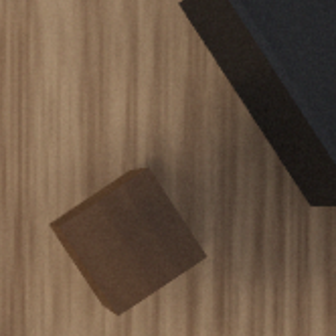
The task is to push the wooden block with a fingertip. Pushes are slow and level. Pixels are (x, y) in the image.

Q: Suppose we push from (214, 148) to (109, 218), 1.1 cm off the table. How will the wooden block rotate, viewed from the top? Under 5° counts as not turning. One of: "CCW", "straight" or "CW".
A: CCW
